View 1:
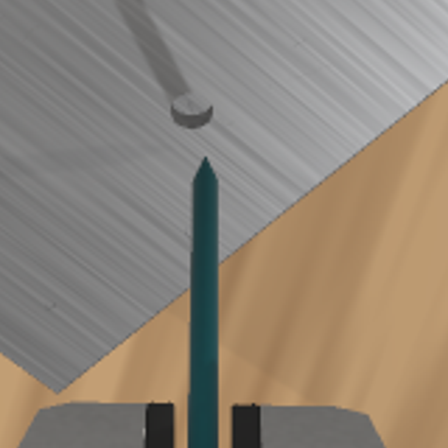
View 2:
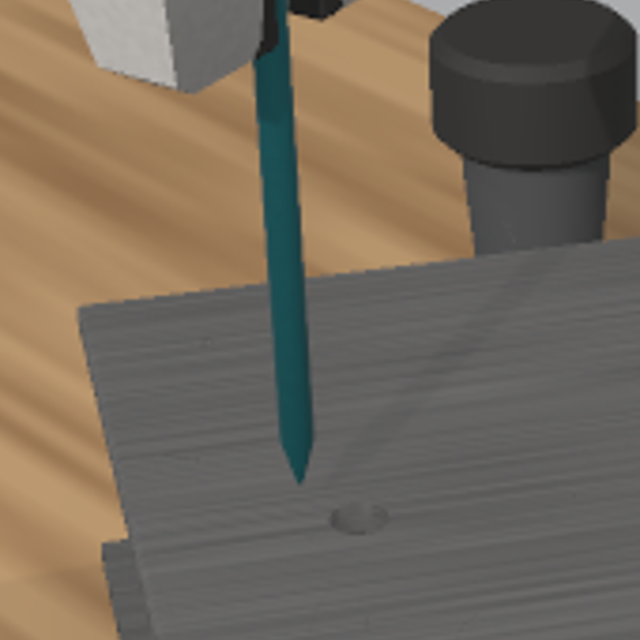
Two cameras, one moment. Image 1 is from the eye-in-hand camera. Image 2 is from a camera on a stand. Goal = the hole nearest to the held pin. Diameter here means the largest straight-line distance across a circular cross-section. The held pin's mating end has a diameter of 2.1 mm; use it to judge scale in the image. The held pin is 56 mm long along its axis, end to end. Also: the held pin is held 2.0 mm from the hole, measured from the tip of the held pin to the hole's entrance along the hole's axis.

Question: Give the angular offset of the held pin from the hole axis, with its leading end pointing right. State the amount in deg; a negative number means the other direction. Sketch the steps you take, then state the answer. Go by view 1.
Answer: Leading end at [205, 158]
30 mm back along its center line: [203, 426]
If it were straight, that would be at [203, 426]
The difference has a component of 0.0 px left
At about 14.44 px/mm, that's 0.0 / 14.44 = 0.0 mm
Its tail end leans asin(0.0 / 30) = 0° that way
So: 0
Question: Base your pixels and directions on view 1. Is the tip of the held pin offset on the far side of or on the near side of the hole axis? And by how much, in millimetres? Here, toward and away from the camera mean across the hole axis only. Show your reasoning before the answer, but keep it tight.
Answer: View 1: leading end at [205, 158], hole at [191, 111]
View 2: leading end at [300, 483], hole at [359, 518]
Let g be the gap along the axis, d the offset away from view 1's camera, and s the offset to the right in view 1
s ≈ 1.2 mm
In view 1 it looks 3.9 mm out along the axis: 0.58 g + 0.81 d - 0.01 s = 3.9
In view 2 it looks 2.3 mm out along the axis: 0.85 g + 0.33 d - 0.42 s = 2.3
Solving: g = 2.0 mm, d = 3.4 mm
So: far side, 3.4 mm
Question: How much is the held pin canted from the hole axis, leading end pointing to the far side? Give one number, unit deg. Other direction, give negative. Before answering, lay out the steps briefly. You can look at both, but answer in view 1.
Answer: Leading end at [205, 158]
30 mm back along its center line: [203, 426]
If it were straight, that would be at [203, 426]
The difference has a component of 0.0 px to the far side
At about 10.83 px/mm, that's 0.0 / 10.83 = 0.0 mm
Its tail end leans asin(0.0 / 30) = 0° that way
So: 0
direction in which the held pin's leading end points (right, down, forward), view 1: [0.02, -0.43, 0.90]
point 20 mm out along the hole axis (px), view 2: [342, 223]
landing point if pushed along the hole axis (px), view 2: [302, 512]
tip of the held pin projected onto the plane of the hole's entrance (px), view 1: [205, 143]
